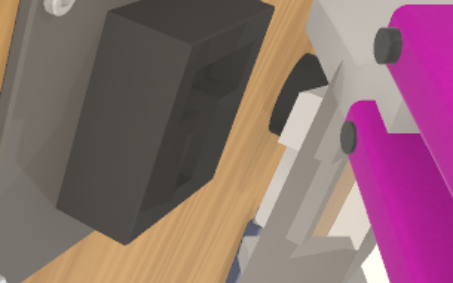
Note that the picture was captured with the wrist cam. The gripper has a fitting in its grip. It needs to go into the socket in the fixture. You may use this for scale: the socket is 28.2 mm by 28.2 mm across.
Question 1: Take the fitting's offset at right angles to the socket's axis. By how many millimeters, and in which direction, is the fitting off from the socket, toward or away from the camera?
3.0 mm away from the camera

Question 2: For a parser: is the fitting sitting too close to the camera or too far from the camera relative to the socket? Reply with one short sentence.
It is too far from the camera.

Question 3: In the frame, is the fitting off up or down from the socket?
up

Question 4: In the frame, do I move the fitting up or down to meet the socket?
down
